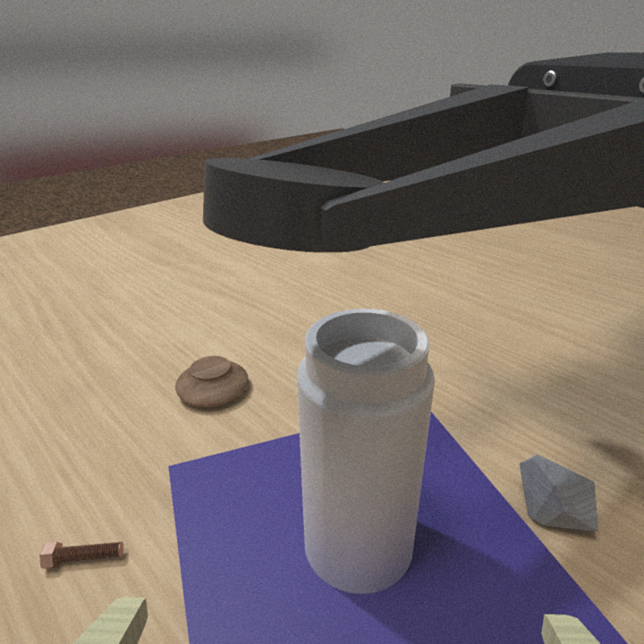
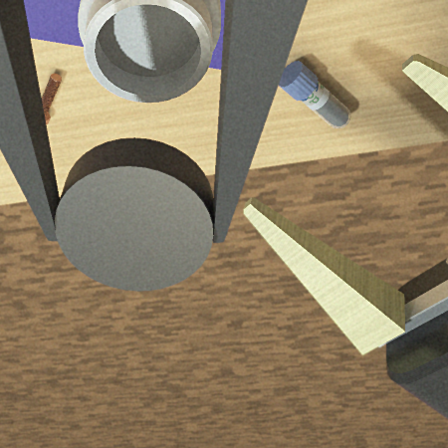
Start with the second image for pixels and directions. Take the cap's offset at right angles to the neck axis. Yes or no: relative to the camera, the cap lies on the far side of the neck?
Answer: Yes
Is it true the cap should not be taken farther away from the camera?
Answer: Yes
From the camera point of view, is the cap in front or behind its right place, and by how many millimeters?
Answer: Behind, 23.7 mm
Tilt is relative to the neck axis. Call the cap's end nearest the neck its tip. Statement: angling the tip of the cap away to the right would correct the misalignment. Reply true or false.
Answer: false
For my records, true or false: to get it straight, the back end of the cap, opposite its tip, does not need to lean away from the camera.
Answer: False
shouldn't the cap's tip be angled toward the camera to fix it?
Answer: yes
